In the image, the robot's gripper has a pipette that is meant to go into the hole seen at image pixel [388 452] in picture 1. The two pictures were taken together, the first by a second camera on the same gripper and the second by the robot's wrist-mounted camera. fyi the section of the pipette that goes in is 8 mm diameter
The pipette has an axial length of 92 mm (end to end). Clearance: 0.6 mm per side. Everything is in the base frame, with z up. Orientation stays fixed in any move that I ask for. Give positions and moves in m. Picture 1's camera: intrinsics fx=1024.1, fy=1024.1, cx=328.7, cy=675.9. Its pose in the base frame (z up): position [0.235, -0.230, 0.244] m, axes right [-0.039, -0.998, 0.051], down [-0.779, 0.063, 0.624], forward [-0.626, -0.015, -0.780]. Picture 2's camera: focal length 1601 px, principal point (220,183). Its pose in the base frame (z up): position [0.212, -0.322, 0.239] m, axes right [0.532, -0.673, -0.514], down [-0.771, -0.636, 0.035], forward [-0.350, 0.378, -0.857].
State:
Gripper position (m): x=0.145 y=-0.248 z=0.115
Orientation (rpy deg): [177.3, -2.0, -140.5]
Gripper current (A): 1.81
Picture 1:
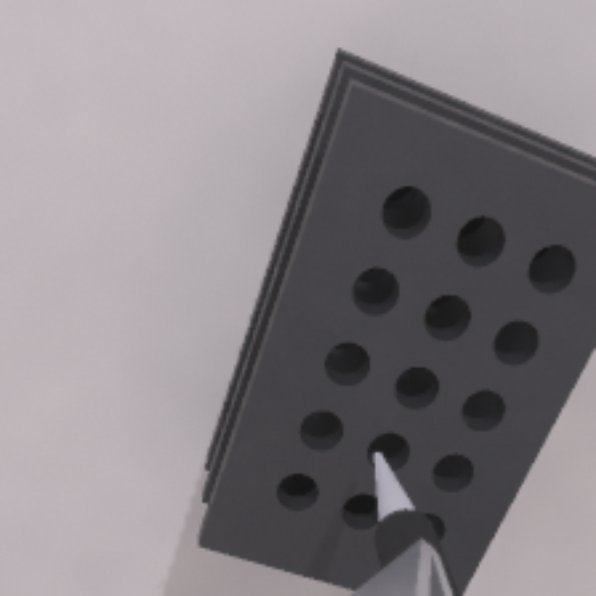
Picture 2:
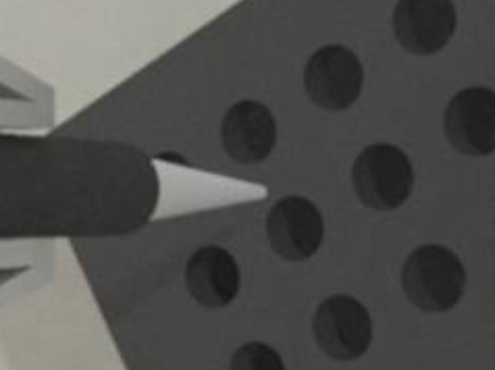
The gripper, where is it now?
x=0.145 y=-0.248 z=0.115
